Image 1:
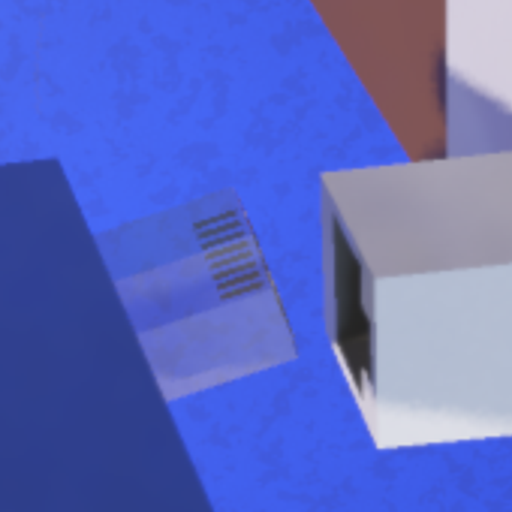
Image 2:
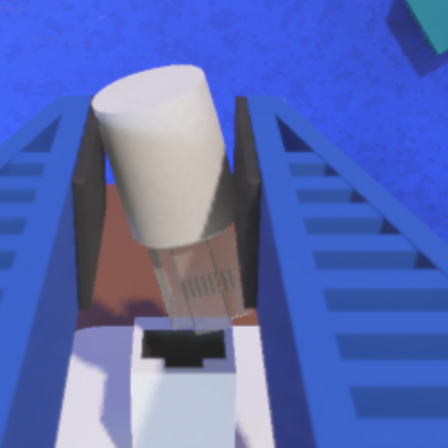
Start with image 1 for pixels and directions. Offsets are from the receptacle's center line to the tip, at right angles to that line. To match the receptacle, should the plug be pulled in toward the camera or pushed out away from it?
Pushed out
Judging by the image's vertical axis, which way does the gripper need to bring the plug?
Down
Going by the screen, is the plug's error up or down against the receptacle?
The error is up on the screen.
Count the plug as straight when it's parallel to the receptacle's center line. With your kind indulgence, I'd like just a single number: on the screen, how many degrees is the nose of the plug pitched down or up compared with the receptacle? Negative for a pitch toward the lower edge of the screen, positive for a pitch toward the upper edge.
+12°
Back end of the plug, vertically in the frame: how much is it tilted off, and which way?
12°, down
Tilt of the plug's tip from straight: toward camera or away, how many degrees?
Toward, 8°
